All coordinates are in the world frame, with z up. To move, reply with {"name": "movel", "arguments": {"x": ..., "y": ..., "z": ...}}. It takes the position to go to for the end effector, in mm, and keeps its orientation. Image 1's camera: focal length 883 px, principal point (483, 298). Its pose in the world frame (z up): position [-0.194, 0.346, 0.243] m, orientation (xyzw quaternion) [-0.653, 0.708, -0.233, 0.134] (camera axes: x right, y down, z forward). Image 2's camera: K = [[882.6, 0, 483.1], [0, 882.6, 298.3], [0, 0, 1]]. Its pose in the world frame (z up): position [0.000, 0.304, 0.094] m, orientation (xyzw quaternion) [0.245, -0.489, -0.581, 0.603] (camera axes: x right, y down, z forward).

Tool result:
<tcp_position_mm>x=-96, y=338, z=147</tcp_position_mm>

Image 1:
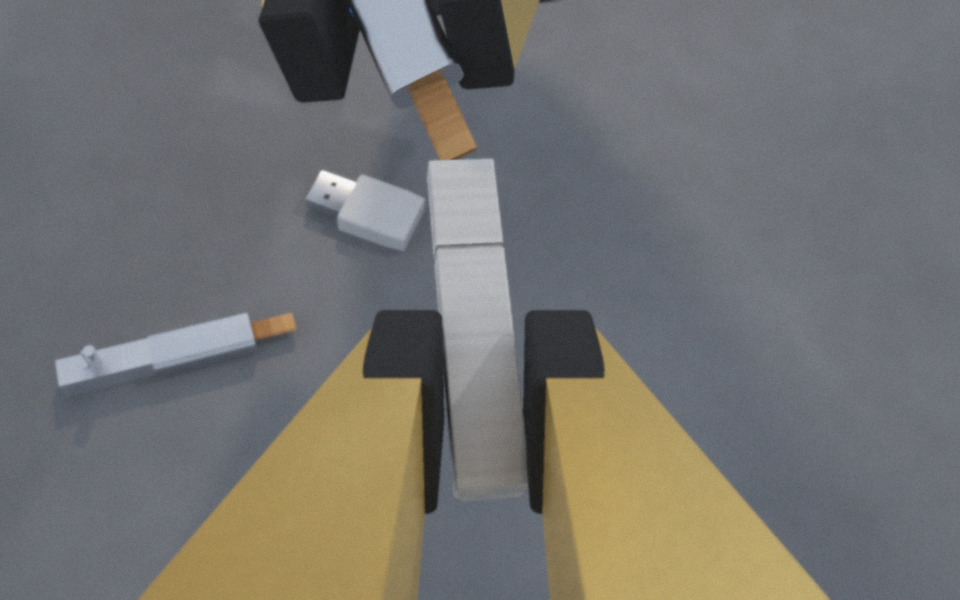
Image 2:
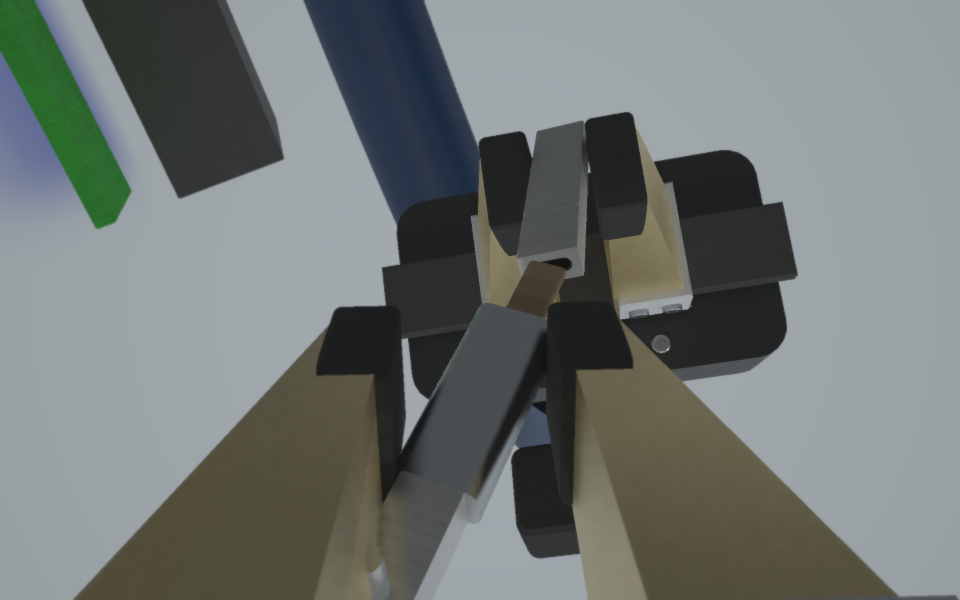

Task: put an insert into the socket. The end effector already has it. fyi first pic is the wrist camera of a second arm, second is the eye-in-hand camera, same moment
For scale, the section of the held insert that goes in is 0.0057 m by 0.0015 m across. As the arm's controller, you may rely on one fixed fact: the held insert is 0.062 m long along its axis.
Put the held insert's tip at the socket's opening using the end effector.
{"name": "movel", "arguments": {"x": -100, "y": 338, "z": 149}}
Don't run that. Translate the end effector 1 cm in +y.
{"name": "movel", "arguments": {"x": -96, "y": 348, "z": 147}}
